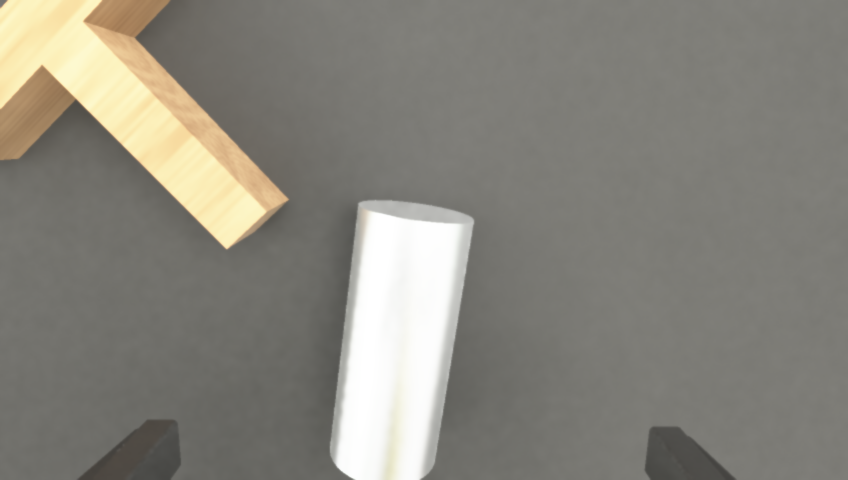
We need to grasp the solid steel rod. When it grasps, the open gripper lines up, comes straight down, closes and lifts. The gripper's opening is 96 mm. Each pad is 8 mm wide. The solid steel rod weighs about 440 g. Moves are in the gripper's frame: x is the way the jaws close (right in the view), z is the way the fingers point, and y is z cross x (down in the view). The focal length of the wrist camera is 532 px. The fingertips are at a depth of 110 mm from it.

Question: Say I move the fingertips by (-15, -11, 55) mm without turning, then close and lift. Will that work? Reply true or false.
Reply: true

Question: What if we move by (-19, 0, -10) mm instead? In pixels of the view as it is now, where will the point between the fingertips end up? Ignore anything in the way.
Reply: (312, 475)

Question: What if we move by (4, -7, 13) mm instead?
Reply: (430, 384)

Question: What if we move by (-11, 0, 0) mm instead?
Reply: (359, 445)

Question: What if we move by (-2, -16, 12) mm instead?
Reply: (406, 351)
